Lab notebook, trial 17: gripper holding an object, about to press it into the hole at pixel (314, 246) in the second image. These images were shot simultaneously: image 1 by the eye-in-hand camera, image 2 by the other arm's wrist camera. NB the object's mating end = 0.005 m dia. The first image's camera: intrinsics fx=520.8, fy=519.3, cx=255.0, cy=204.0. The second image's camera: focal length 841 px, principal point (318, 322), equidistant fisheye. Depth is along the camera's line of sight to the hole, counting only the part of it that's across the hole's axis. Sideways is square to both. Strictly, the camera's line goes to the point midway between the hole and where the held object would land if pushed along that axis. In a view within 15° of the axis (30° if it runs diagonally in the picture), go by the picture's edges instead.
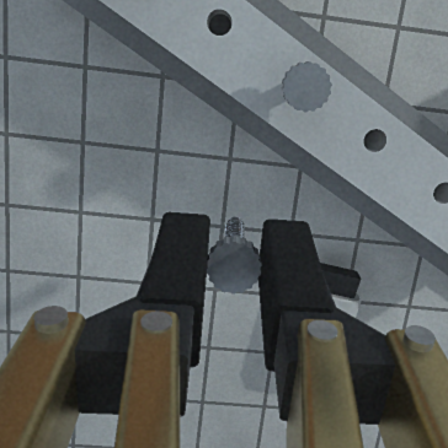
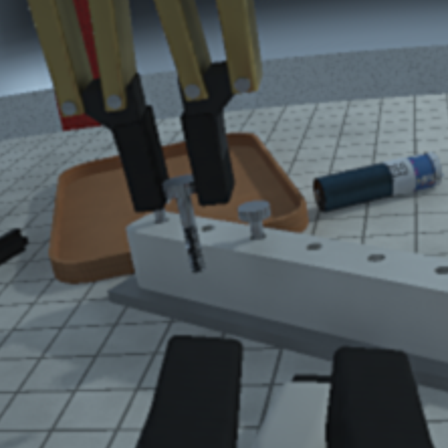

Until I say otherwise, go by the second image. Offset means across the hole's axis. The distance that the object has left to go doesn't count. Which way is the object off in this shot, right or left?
It's off to the left.

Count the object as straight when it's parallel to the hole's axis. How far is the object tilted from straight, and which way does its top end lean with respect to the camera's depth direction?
2.4 degrees, top end away from the camera

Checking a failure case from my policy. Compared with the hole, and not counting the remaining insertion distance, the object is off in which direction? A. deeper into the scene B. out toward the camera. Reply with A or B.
B
